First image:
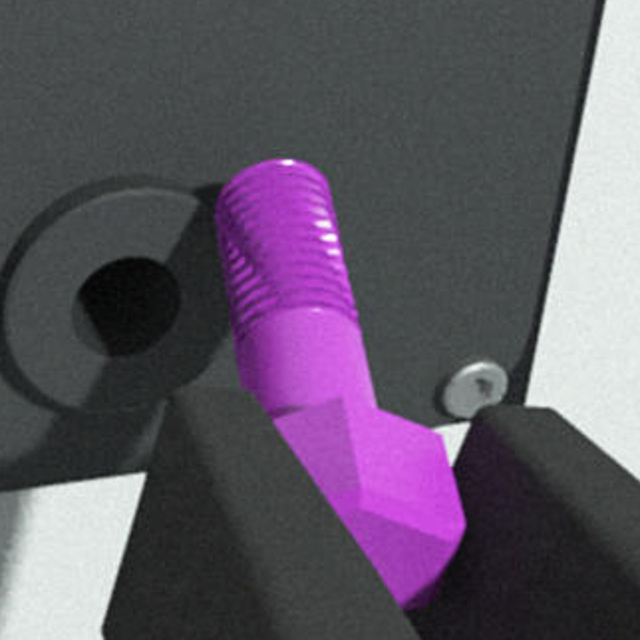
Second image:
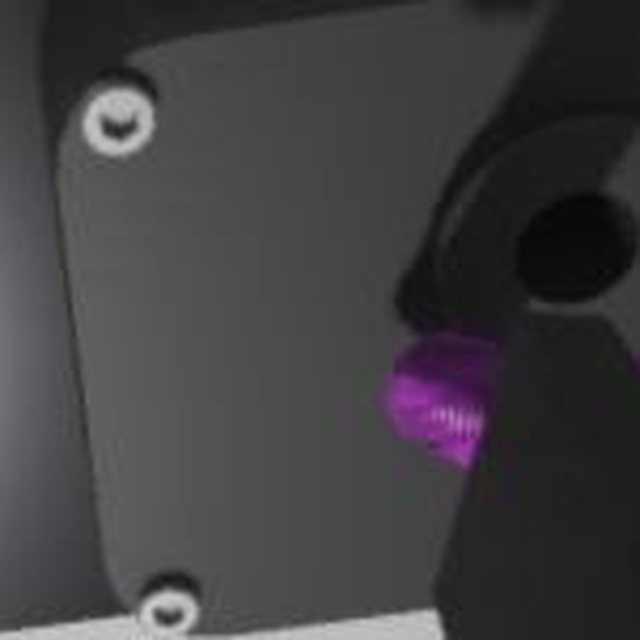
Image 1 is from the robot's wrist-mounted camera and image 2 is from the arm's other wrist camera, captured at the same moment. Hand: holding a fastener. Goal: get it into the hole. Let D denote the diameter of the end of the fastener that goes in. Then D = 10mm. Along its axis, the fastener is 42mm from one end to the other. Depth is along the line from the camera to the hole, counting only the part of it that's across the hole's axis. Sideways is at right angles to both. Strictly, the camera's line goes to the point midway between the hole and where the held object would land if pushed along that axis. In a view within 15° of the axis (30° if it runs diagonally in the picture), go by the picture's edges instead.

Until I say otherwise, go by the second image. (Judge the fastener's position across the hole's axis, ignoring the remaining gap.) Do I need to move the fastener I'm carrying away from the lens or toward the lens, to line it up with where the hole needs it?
I need to move it toward the lens.
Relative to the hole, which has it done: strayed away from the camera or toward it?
away
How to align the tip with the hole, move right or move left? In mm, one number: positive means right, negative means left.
15
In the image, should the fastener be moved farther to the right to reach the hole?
Yes
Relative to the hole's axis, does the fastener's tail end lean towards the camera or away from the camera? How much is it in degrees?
towards, 11°
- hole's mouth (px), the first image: [126, 307]
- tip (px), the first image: [270, 200]
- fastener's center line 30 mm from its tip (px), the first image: [316, 451]
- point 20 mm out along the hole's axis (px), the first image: [189, 408]
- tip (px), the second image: [438, 386]
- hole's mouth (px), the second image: [577, 249]
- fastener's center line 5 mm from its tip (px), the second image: [464, 398]
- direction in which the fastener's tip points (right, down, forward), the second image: [-0.18, -0.26, 0.95]
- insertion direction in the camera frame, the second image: [-0.04, -0.56, 0.82]
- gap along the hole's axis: 3 mm
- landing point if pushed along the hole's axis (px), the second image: [430, 371]
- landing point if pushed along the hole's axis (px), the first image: [260, 190]
